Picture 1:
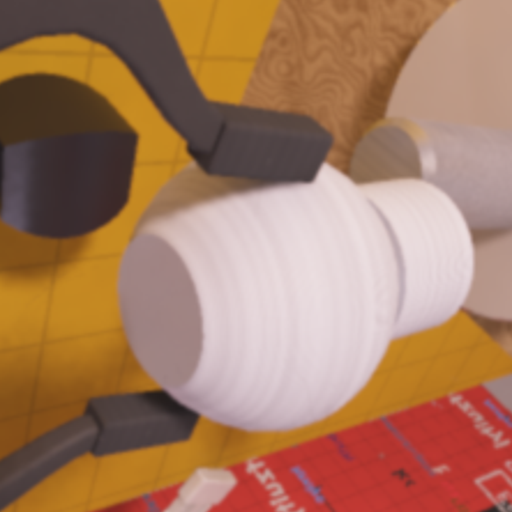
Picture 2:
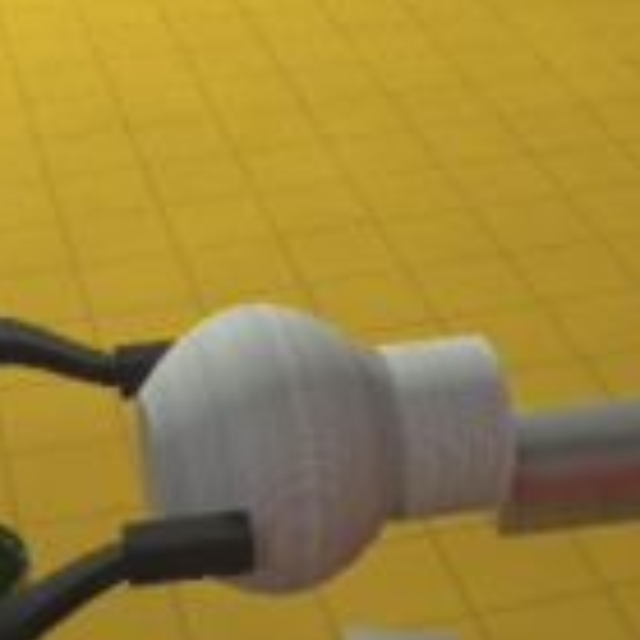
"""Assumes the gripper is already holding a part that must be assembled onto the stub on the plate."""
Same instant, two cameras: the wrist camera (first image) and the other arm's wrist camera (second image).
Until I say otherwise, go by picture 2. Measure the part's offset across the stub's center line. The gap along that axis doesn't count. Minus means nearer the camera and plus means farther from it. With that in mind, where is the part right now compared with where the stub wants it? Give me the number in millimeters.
-17.2 mm

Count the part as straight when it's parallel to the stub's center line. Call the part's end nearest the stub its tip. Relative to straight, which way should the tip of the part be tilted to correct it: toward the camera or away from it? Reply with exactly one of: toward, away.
toward

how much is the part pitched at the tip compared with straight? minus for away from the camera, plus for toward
-7°

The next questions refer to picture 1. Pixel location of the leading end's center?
(410, 254)

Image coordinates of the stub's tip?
(384, 173)

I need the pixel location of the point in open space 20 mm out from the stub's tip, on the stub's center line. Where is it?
(317, 170)

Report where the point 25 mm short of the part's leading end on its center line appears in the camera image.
(322, 274)

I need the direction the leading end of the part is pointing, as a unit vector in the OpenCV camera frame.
[0.78, -0.19, 0.60]

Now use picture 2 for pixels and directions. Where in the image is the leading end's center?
(485, 422)

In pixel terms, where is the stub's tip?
(488, 476)

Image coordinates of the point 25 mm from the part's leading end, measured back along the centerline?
(352, 440)

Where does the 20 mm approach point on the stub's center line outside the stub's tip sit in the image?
(386, 488)

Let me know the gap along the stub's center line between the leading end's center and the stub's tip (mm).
3.2 mm

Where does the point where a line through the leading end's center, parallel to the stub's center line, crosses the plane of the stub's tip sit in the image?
(502, 420)

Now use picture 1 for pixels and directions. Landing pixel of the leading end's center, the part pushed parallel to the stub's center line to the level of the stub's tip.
(420, 254)
